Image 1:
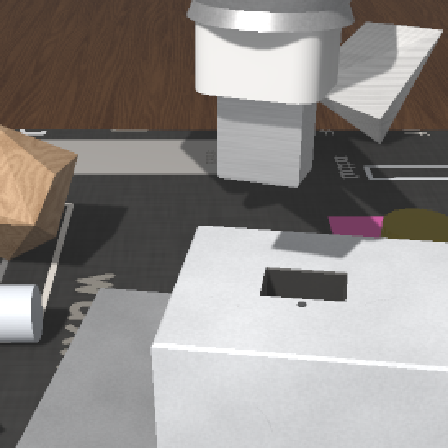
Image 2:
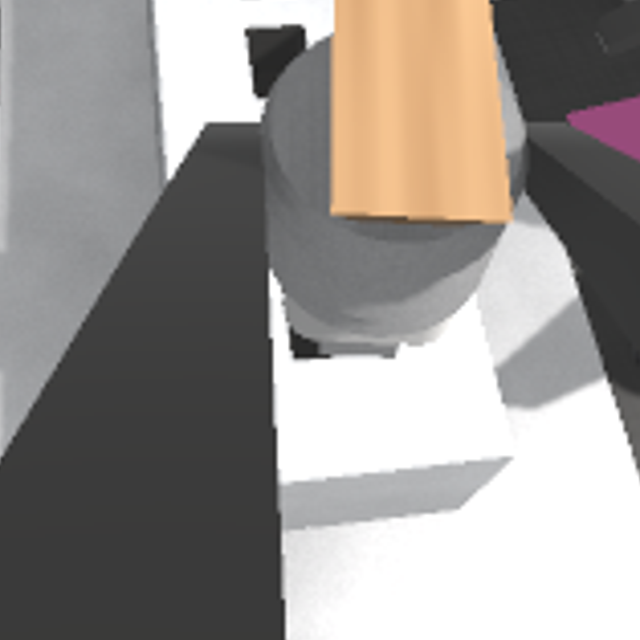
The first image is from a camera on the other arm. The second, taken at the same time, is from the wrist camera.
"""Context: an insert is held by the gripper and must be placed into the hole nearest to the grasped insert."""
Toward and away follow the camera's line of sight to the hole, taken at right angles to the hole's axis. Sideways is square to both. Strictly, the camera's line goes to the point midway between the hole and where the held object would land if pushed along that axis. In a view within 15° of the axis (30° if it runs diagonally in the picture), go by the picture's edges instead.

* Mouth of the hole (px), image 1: (304, 283)
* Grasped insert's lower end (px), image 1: (265, 174)
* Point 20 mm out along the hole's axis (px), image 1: (309, 201)
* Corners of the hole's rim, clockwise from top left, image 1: (267, 267), (345, 273), (344, 301), (261, 294)
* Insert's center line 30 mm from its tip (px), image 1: (270, 19)
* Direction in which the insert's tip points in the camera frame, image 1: [-0.03, 0.84, 0.54]
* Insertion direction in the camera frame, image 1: [-0.02, 0.80, 0.60]
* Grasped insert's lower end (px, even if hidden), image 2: (356, 303)
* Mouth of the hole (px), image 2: (320, 306)
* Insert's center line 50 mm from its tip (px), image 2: (389, 152)
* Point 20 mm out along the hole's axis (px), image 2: (334, 262)
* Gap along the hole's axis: 25.8 mm
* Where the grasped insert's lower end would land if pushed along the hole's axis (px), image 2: (335, 357)
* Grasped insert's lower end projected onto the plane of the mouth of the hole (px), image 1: (262, 283)
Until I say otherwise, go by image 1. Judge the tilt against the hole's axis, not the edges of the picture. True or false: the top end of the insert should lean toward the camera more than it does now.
True
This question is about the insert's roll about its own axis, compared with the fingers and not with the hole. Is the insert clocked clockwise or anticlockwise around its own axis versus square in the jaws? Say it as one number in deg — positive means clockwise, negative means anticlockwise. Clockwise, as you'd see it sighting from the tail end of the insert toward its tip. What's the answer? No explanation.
3
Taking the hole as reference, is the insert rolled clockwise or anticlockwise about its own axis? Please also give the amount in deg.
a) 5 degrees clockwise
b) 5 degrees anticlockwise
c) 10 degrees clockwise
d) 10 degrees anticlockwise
c
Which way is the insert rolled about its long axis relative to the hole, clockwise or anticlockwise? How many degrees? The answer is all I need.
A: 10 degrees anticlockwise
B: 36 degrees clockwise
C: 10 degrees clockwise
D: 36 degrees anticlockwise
C
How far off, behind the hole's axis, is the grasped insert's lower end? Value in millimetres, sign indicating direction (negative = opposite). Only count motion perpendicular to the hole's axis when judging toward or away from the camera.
-0.6
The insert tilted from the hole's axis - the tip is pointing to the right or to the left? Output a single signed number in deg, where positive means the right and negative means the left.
0
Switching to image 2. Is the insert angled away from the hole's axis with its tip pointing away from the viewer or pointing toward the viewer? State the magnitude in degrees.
Away, 2 degrees
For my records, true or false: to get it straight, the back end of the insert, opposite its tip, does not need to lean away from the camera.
False
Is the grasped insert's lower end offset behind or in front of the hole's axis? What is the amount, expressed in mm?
In front, 7.9 mm
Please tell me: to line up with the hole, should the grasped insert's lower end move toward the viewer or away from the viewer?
Away
